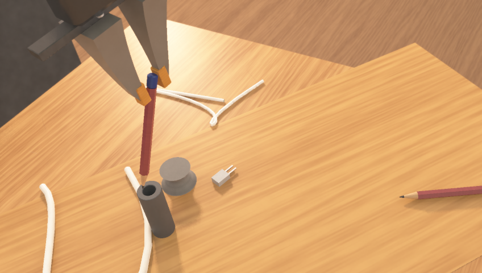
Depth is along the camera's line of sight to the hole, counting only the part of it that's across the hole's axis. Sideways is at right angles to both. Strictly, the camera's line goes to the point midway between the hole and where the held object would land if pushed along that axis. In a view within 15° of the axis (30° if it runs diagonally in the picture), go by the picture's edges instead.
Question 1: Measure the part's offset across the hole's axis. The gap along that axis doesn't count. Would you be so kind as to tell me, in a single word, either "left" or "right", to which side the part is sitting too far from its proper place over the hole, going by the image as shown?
left
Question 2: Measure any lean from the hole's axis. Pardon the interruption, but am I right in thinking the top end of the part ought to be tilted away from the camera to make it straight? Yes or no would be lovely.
No
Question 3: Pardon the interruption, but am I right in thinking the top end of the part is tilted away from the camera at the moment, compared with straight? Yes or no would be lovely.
Yes
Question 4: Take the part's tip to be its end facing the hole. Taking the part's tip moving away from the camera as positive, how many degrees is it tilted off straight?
-9°
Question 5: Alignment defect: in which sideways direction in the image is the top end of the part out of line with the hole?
Right
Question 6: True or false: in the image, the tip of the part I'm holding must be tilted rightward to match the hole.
True
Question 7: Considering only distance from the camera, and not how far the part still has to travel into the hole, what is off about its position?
It is too close to the camera
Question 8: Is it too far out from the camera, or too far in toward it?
Too far in toward the camera, 3.7 mm.
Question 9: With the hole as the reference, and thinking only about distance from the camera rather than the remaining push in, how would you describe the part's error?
Closer to the camera than the target
